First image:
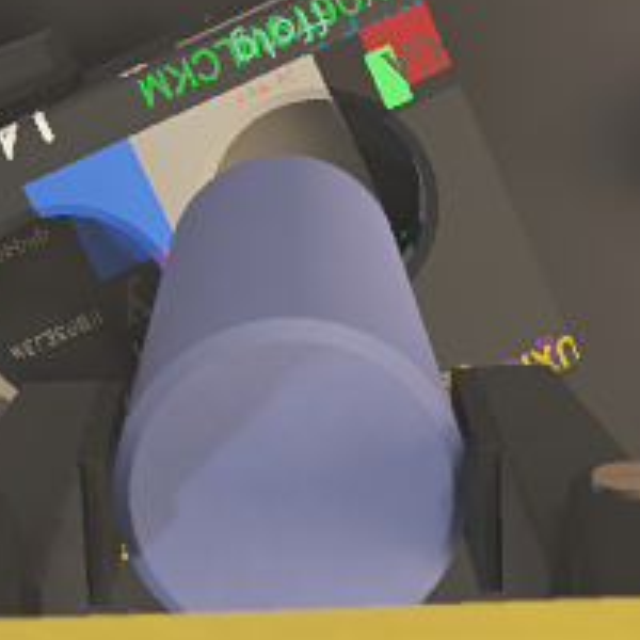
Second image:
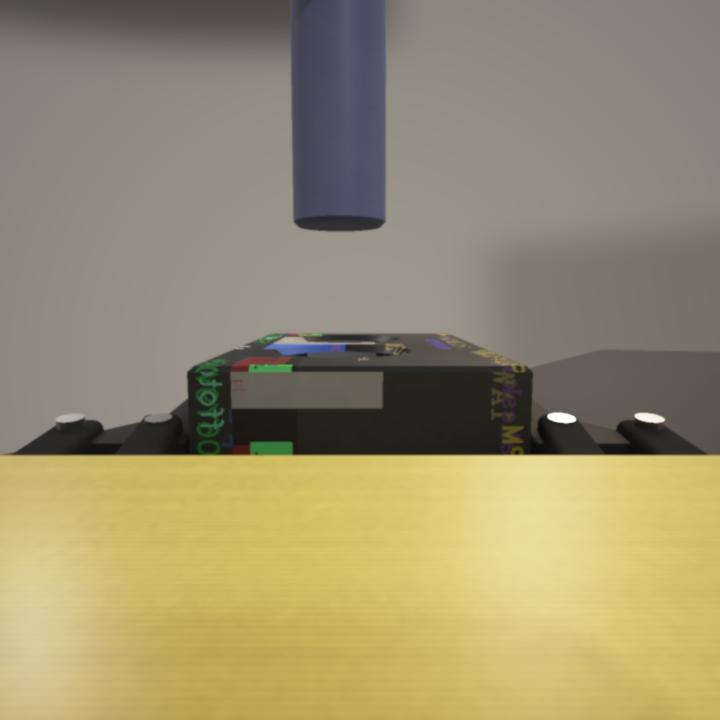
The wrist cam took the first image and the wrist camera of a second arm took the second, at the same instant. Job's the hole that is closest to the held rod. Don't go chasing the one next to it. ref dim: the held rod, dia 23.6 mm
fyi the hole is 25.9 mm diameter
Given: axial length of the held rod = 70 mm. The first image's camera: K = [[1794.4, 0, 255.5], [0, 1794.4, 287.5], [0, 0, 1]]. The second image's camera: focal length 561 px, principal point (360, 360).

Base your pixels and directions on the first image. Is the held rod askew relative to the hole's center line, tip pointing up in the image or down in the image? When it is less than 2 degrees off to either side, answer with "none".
none
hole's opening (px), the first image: (317, 209)
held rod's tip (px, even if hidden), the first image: (282, 265)
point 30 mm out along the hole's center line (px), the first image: (326, 263)
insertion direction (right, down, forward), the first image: [0.00, -0.23, 0.97]
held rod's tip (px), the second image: (339, 226)
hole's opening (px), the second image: (346, 338)
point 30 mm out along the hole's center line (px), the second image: (346, 224)
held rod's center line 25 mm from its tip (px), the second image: (339, 125)
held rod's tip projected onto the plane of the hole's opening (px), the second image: (340, 339)
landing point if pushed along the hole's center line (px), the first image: (280, 212)

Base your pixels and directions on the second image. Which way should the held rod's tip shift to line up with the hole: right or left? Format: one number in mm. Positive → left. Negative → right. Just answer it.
-1.6
